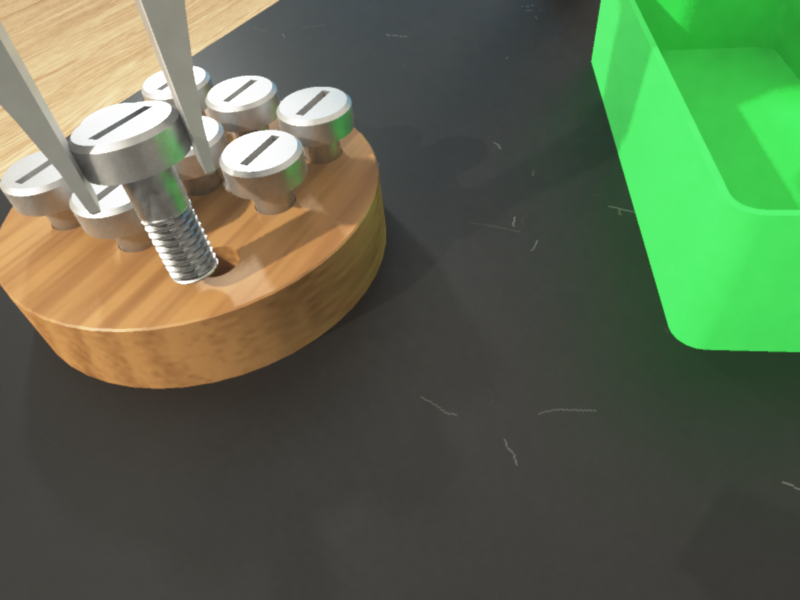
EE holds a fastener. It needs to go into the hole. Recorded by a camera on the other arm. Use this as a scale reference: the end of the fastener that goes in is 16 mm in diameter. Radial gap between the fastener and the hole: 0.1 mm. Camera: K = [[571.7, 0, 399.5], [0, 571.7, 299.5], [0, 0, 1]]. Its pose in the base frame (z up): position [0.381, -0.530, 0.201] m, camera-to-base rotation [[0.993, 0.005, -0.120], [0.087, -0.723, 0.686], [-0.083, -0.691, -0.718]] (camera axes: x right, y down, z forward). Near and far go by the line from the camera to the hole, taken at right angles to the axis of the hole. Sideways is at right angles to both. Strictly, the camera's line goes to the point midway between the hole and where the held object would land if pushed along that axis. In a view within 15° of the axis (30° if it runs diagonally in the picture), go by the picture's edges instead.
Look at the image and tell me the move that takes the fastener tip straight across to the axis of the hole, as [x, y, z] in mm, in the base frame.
[1.7, 11.2, 0.0]

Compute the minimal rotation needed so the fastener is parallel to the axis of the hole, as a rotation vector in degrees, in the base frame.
[5, 5, 0]

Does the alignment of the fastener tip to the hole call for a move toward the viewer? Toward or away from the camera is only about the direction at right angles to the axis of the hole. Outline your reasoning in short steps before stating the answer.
Bottom at (195, 270), hole at (216, 261)
Gap along the axis ≈ 6.3 mm
Pushed straight in, it lands at (201, 283)
Its miss has a component of 15.4 px toward the viewer
Scale that way ≈ 1.83 px/mm
Offset = 15.4 / 1.83 = 8.4 mm
=> no

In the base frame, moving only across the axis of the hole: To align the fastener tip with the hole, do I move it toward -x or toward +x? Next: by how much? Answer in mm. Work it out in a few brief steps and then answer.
Move to the right ≈ 7.6 mm, along [0.84, 0.55, 0.00]
Move away from the viewer ≈ 8.4 mm, along [-0.55, 0.84, 0.00]
x: 7.6 × 0.84 + 8.4 × -0.55 = 1.8 mm
=> +x, 1.8 mm

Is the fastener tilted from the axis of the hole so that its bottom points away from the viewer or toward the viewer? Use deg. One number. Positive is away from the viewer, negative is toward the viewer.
-7

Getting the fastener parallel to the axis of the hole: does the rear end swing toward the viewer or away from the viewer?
toward

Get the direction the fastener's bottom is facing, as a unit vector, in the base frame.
[0.08, -0.08, -0.99]

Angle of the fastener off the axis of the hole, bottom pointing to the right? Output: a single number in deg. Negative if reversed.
1

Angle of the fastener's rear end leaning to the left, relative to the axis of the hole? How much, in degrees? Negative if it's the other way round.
1
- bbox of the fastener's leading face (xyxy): [173, 257, 216, 284]
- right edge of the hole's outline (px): (238, 253)
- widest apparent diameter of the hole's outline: 48 px
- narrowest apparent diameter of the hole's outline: 29 px
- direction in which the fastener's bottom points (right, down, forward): [0.16, 0.75, 0.65]
